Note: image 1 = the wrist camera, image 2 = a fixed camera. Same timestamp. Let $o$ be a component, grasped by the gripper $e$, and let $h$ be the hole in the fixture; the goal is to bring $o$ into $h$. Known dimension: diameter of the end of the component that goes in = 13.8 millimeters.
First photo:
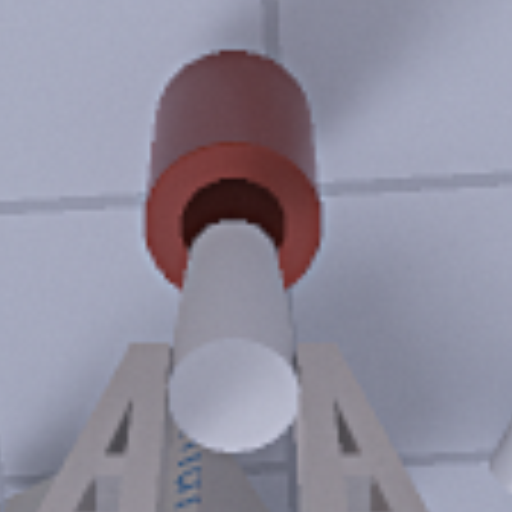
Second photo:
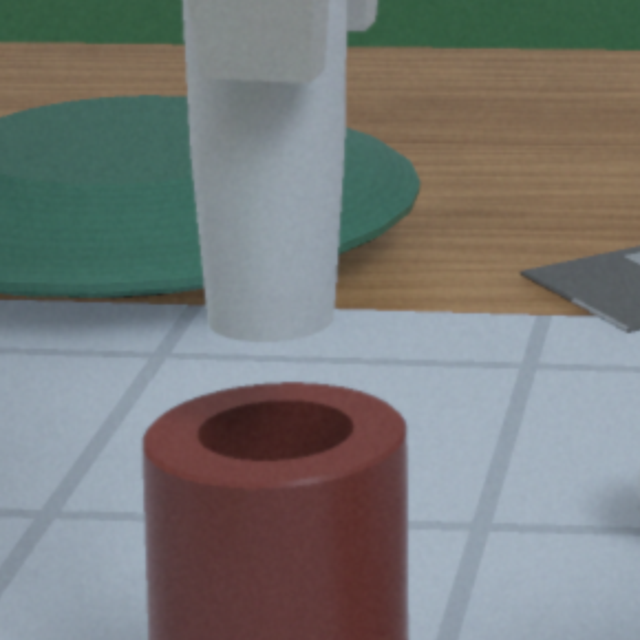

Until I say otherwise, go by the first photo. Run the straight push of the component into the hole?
Yes. It's lined up and straight, so push it straight in.
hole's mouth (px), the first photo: [233, 227]
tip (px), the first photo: [233, 261]
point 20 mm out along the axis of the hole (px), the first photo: [233, 295]
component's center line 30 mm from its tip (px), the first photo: [233, 378]
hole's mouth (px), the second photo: [275, 429]
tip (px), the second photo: [271, 319]
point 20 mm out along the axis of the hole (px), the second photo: [271, 226]
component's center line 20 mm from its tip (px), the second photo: [267, 112]
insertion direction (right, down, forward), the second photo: [-0.03, 0.97, 0.22]
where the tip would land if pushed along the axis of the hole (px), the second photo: [273, 429]
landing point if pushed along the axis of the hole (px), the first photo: [233, 225]
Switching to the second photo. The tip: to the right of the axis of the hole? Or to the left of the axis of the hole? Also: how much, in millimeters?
left, 0.2 mm
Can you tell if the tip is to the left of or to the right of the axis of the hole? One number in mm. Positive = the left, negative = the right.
0.2
